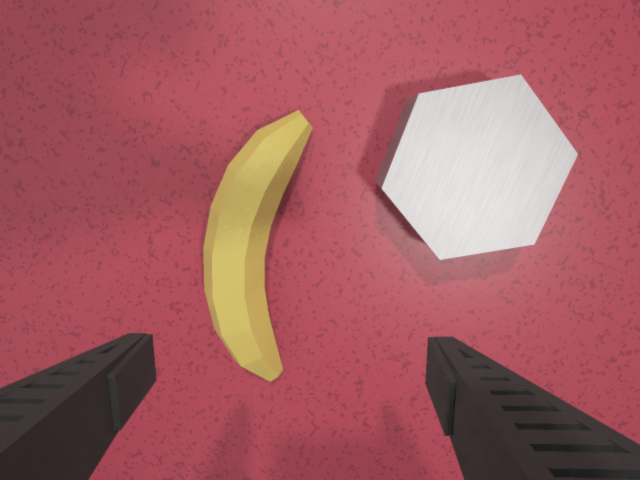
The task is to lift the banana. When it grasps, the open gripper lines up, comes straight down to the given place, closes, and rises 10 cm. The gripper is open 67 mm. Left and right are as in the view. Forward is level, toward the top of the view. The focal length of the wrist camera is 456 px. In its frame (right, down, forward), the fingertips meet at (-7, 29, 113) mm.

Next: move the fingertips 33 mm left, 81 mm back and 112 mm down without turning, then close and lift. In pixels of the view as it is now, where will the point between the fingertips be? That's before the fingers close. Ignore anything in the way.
(248, 397)

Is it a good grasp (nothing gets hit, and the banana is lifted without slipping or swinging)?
No

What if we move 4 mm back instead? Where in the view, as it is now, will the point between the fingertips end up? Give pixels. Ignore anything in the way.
(290, 375)

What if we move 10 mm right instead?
(331, 359)

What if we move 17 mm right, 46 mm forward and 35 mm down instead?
(356, 161)

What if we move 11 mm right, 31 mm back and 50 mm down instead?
(333, 372)

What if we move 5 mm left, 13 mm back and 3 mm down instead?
(271, 398)

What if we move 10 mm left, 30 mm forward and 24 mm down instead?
(259, 222)

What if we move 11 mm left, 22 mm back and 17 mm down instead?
(259, 398)
